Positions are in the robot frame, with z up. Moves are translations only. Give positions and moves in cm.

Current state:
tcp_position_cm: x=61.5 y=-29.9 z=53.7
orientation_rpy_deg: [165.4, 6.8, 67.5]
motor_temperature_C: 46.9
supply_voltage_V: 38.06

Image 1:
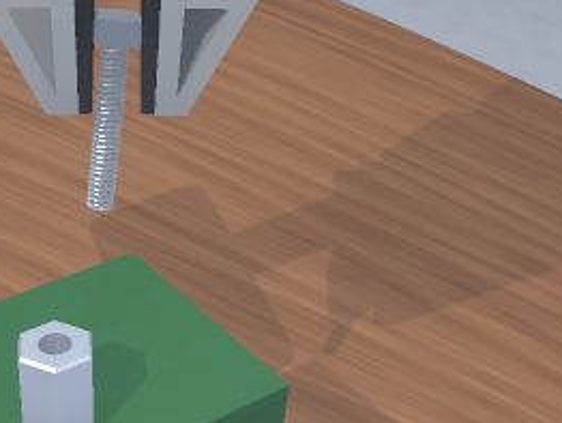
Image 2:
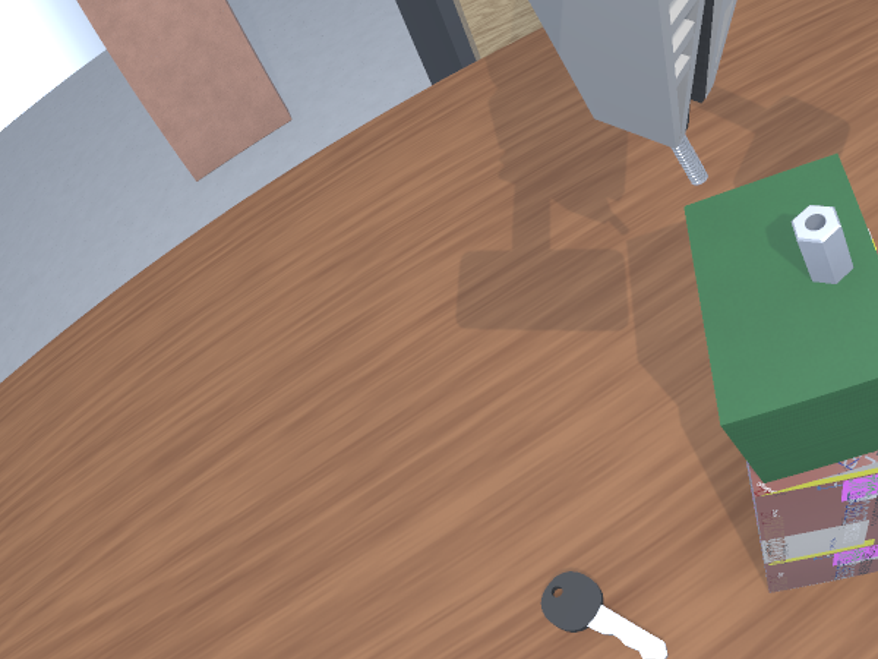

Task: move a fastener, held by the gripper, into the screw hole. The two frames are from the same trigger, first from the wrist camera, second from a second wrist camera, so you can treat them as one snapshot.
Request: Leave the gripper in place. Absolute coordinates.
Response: x=61.5 y=-29.9 z=53.7
